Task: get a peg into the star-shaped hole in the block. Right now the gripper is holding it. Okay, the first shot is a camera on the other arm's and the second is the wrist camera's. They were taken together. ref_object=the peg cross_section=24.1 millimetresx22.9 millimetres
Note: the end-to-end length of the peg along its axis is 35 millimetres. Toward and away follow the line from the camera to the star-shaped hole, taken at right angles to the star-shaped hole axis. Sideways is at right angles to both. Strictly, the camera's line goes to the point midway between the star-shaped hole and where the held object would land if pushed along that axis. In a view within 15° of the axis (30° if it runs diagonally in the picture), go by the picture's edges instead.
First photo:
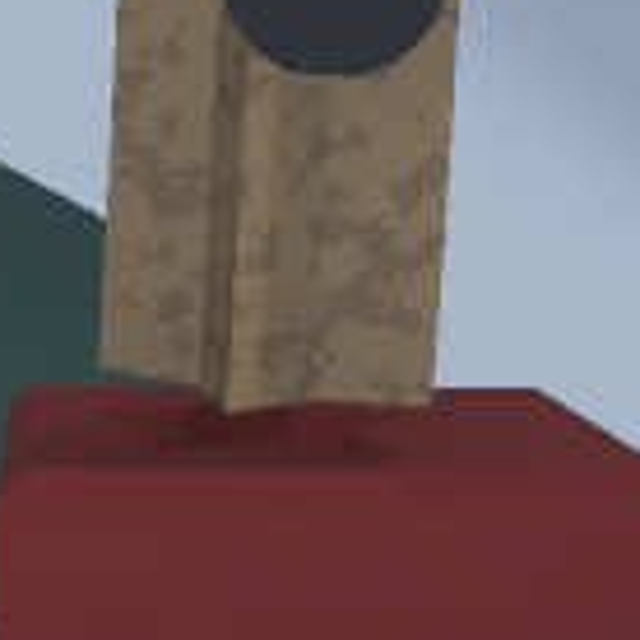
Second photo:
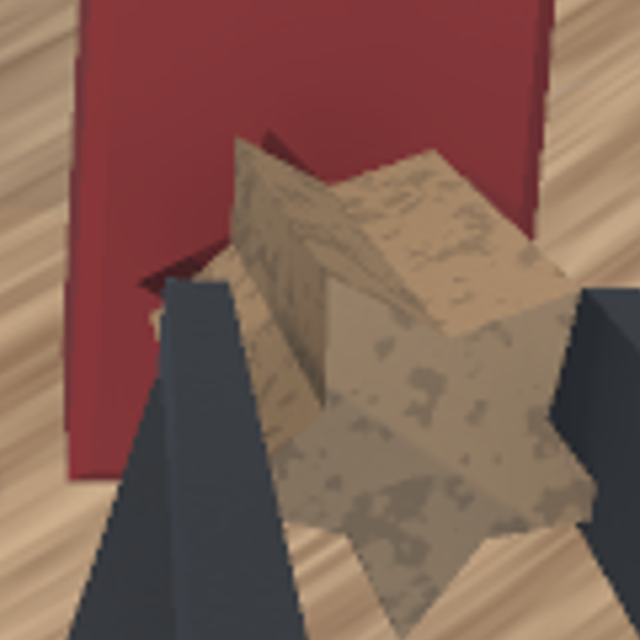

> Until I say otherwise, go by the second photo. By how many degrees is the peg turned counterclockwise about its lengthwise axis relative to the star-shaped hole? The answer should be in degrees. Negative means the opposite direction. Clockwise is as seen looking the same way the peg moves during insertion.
15

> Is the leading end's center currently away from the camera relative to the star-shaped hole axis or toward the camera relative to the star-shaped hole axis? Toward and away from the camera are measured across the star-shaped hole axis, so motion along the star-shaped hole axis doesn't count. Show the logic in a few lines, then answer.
The second photo: leading end at (317, 276), star-shaped hole at (309, 287)
The first photo: leading end at (275, 377), star-shaped hole at (245, 423)
Let g be the gap along the axis, d the offset away from the second photo's camera, and s the offset to the right in the second photo
s ≈ 0.9 mm
In the second photo it looks -0.5 mm out along the axis: 0.35 g + 0.94 d - 0.01 s = -0.5
In the first photo it looks 3.3 mm out along the axis: 0.98 g - 0.1 d - 0.16 s = 3.3
Solving: g = 3.3 mm, d = -1.8 mm
Final answer: Toward

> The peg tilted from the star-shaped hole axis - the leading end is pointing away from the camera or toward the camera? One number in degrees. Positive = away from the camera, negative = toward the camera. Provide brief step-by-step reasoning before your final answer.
If it were straight, the peg would be seen about 20° from end-on
It's seen about 20° from end-on
Its tail end leans 20 - 20 = 0°
Final answer: 0
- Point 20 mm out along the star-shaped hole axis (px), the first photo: (253, 142)
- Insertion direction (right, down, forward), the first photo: [-0.02, 1.00, 0.03]
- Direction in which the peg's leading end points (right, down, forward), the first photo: [-0.05, 1.00, 0.09]
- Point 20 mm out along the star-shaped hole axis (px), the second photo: (348, 384)
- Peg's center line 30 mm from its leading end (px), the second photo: (412, 420)
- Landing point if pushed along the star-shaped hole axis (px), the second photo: (311, 262)
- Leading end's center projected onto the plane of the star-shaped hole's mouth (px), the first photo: (273, 423)
